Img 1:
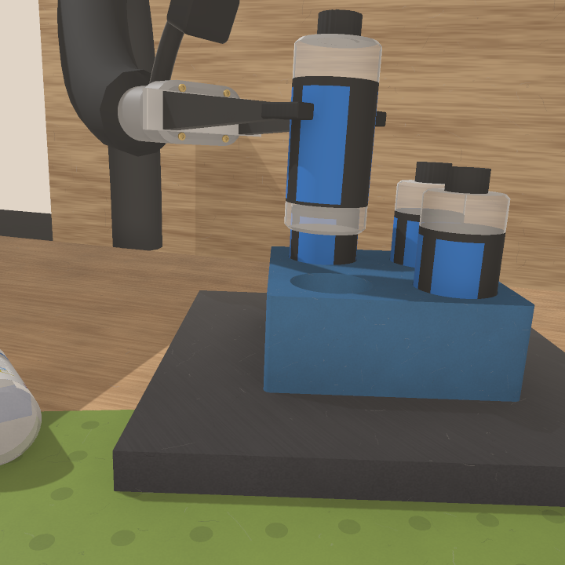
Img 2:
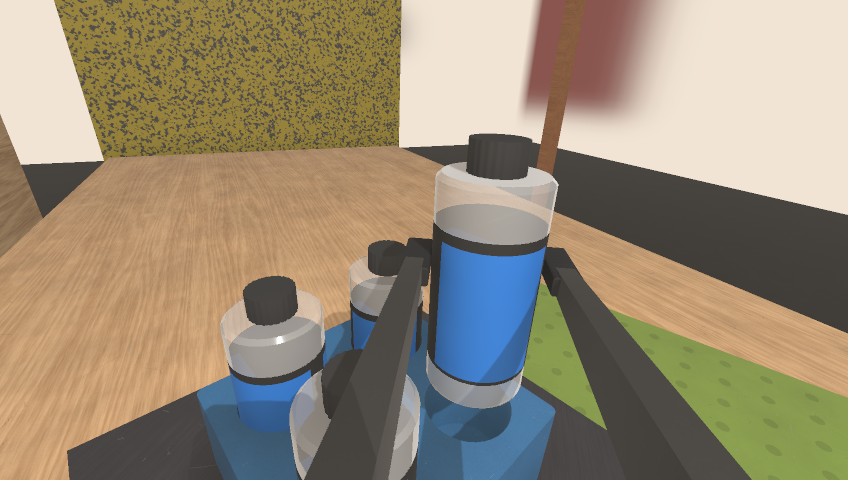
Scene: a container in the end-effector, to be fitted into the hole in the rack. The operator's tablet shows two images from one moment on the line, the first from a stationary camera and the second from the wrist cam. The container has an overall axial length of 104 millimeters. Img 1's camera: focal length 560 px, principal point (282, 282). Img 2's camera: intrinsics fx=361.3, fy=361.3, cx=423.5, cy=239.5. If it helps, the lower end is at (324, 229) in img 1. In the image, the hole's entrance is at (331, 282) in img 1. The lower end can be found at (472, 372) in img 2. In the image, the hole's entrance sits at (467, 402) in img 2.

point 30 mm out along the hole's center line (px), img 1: (335, 226)
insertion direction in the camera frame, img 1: [-0.04, 0.97, 0.25]
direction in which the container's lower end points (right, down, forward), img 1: [-0.06, 0.97, 0.24]
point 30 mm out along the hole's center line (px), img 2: (473, 356)
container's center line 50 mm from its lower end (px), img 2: (484, 276)
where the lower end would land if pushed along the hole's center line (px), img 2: (466, 415)
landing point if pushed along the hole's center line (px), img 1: (321, 279)
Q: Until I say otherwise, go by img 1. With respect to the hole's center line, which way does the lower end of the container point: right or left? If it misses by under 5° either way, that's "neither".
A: neither
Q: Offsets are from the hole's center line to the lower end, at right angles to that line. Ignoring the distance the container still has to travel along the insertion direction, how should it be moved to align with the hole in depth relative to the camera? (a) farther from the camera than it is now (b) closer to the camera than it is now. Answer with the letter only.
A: b
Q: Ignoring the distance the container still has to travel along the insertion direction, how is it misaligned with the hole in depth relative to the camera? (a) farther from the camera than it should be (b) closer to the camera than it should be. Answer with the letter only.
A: a
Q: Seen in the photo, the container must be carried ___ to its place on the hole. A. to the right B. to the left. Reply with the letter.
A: A
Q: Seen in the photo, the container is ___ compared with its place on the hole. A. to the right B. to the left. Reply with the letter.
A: B
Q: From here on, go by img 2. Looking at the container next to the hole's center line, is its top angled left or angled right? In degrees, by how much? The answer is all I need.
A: left, 1°
